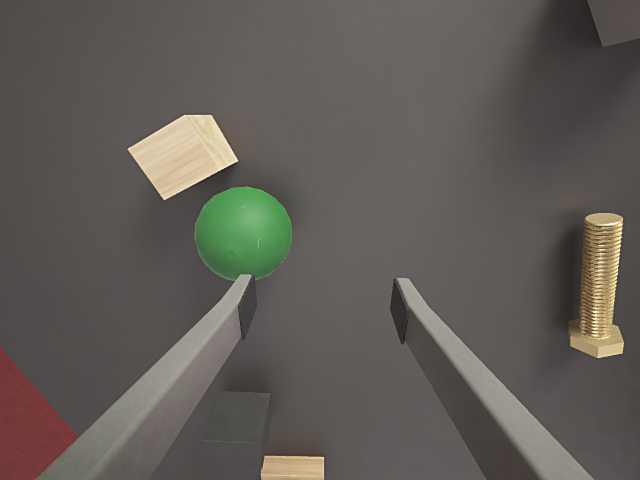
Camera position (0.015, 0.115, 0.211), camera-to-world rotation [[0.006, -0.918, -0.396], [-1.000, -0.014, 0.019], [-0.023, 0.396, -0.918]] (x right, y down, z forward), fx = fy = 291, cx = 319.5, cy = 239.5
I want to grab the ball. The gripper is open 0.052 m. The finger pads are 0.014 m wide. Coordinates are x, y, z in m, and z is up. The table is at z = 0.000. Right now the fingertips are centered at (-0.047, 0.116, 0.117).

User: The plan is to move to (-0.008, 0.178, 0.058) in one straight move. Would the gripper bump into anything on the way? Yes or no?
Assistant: No
